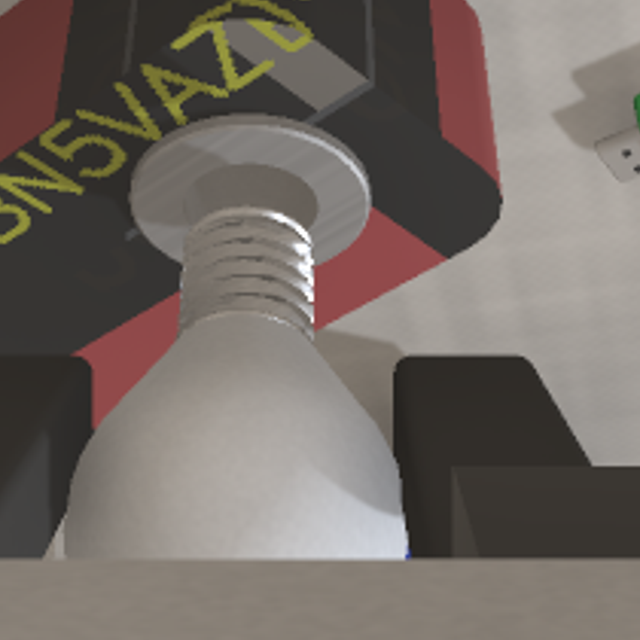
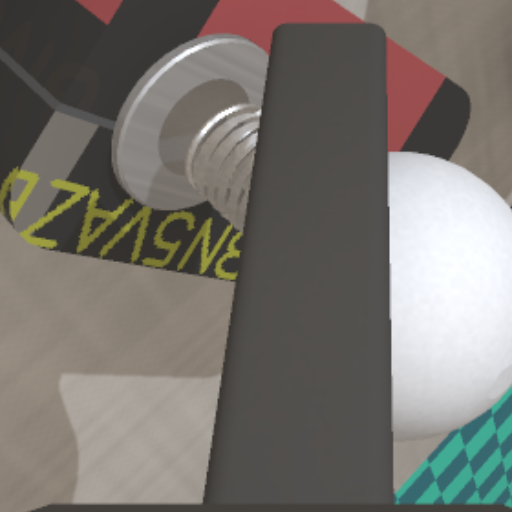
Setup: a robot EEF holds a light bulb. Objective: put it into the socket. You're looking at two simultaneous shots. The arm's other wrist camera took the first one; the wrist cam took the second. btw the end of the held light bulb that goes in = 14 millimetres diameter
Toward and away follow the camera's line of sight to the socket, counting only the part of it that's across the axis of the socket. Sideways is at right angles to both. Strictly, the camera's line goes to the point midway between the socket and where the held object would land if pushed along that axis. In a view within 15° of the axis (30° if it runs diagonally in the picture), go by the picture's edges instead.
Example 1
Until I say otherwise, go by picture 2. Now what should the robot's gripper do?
It's lined up and straight, so push it straight in.
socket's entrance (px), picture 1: [250, 207]
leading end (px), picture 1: [249, 244]
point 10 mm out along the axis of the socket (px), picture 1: [247, 283]
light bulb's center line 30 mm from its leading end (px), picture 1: [237, 506]
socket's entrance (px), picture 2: [205, 128]
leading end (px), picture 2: [227, 147]
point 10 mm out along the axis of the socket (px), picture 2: [251, 165]
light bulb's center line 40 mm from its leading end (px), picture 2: [450, 336]
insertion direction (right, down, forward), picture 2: [-0.69, -0.45, 0.57]
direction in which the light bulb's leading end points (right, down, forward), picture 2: [-0.68, -0.47, 0.57]
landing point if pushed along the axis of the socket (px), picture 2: [205, 128]
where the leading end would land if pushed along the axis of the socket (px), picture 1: [250, 207]
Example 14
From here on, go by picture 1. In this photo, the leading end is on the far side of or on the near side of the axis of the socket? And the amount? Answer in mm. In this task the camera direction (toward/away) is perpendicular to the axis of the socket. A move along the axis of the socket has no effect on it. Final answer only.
near side, 0.1 mm
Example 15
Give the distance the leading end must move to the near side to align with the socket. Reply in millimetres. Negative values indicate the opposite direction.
-0.1
